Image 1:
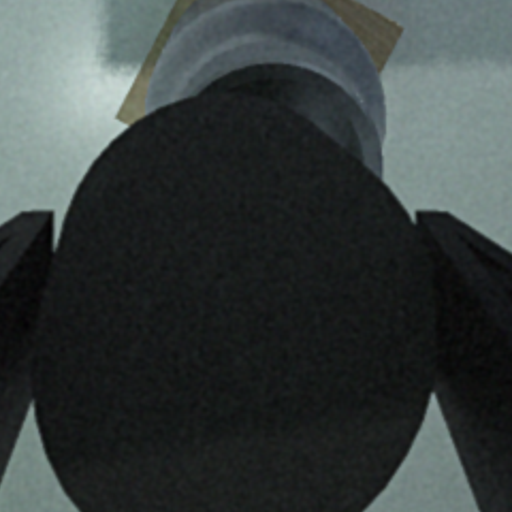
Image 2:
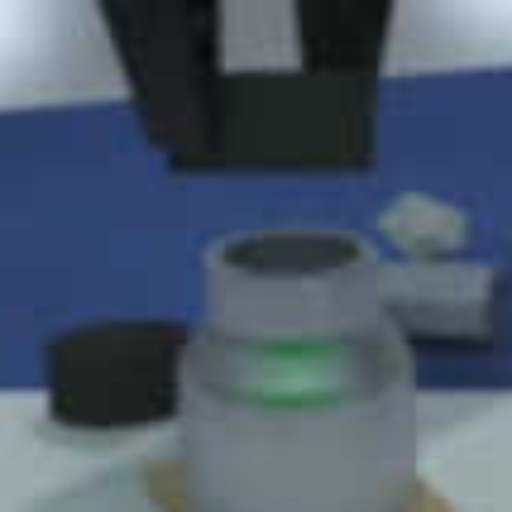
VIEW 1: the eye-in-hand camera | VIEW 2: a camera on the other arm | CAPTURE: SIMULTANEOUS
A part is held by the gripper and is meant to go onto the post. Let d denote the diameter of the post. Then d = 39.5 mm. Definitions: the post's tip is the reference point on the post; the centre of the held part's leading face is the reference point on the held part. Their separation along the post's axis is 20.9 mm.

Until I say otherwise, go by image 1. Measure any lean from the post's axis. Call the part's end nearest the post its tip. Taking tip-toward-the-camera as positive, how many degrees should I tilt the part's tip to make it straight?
6 degrees
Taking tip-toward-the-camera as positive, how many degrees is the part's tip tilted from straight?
-6 degrees
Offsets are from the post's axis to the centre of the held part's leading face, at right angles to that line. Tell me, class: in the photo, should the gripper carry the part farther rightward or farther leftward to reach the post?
It should carry it farther rightward.
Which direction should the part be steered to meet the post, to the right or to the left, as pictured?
It should be steered to the right.
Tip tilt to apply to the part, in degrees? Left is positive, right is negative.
-10°
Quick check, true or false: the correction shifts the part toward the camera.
True
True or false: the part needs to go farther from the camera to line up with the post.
False
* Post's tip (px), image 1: (273, 169)
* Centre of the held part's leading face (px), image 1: (219, 254)
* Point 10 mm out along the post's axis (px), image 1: (277, 196)
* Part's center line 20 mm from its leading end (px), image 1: (246, 338)
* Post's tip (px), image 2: (290, 251)
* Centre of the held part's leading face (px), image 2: (270, 171)
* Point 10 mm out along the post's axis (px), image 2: (289, 208)
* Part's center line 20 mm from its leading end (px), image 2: (269, 78)
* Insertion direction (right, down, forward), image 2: [0.05, 0.98, 0.20]
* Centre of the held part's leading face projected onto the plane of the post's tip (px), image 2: (274, 264)
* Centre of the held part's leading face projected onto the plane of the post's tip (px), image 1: (222, 185)
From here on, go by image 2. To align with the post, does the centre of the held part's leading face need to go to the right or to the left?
Right
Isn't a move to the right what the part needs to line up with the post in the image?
Yes
